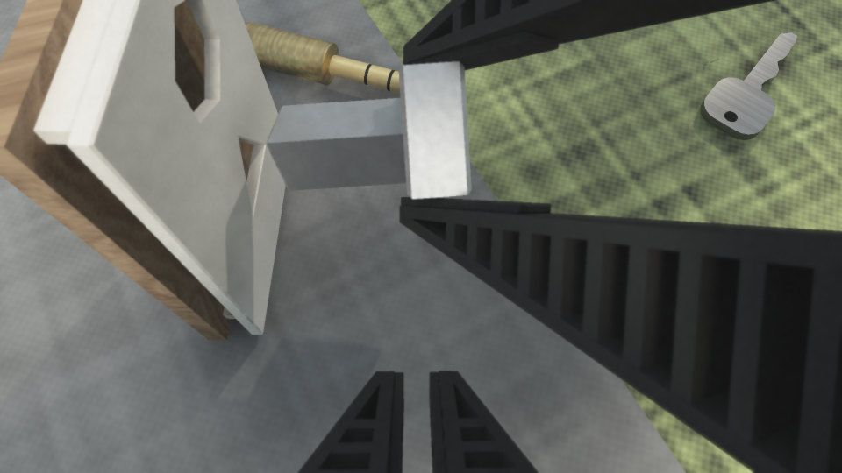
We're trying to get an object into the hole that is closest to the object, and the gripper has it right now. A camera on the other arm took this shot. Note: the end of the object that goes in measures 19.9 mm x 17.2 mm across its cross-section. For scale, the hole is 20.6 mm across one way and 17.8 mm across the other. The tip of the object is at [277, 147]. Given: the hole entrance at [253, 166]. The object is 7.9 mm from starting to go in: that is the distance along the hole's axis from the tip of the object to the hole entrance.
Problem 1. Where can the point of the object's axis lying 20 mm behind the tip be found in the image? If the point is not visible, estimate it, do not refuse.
[365, 141]

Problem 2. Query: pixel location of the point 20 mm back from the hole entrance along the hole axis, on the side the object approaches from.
[336, 168]

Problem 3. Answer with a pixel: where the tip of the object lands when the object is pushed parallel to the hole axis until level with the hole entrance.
[242, 146]

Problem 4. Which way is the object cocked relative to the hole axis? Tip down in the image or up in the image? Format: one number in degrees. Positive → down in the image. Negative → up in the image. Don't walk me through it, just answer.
5

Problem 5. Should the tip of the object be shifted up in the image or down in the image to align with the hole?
down

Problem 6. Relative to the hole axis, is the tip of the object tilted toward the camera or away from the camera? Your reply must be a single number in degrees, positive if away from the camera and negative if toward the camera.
-2

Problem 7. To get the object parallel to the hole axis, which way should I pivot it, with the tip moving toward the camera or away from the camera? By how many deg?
2° away

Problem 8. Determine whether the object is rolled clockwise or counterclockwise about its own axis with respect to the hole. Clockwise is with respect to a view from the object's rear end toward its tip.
counterclockwise

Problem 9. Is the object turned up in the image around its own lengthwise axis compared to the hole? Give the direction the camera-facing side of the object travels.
no

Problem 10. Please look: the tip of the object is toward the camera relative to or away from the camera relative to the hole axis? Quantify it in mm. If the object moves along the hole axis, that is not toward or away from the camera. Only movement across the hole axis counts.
7.3 mm toward

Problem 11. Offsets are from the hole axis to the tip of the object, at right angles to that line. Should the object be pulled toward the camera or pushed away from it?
pushed
